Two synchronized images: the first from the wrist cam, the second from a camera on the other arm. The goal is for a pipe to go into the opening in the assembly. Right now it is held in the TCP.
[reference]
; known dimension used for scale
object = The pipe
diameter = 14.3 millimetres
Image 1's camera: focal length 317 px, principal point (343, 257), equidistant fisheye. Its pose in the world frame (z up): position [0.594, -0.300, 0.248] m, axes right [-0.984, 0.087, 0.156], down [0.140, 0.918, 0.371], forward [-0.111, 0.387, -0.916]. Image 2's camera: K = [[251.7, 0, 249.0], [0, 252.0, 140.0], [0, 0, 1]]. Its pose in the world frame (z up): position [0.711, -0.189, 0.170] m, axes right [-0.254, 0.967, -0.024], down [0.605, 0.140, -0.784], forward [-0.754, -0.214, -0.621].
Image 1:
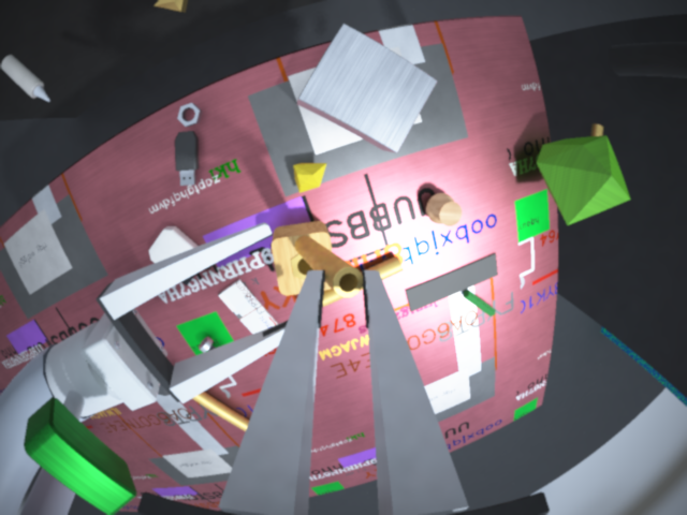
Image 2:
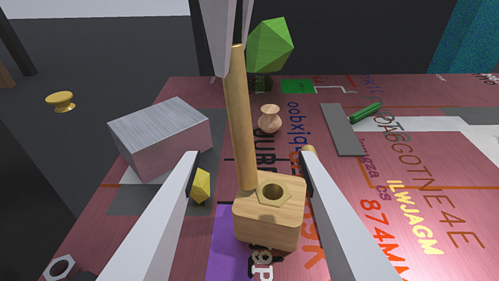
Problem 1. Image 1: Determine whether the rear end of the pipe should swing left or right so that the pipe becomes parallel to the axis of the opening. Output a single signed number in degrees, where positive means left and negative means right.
+10
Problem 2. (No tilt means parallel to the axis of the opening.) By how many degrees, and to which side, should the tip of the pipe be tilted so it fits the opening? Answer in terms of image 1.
10° to the right
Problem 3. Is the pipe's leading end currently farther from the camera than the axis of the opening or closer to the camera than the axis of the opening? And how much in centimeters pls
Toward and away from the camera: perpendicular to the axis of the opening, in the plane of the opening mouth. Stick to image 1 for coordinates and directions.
Closer, 1.76 cm
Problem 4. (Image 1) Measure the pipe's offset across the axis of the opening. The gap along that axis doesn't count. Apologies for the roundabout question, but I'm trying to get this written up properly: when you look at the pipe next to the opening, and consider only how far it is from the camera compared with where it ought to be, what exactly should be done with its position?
Move it farther from the camera
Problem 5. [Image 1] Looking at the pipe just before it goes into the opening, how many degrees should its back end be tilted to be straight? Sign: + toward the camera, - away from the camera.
-8°
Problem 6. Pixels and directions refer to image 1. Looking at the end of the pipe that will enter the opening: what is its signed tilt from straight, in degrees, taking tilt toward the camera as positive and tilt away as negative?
-8°
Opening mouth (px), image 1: (307, 266)
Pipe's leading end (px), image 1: (304, 245)
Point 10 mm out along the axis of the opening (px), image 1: (308, 271)
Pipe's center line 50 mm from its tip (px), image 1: (322, 260)
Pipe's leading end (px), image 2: (248, 184)
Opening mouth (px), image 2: (272, 191)
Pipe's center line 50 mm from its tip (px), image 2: (239, 119)
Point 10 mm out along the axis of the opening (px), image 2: (273, 181)
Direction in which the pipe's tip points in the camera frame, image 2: [0.11, 0.89, 0.44]
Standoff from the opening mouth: 0.29 cm
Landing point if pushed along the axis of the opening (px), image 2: (248, 187)
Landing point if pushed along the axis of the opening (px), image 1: (304, 244)
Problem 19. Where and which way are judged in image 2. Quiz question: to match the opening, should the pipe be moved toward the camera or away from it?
Toward it
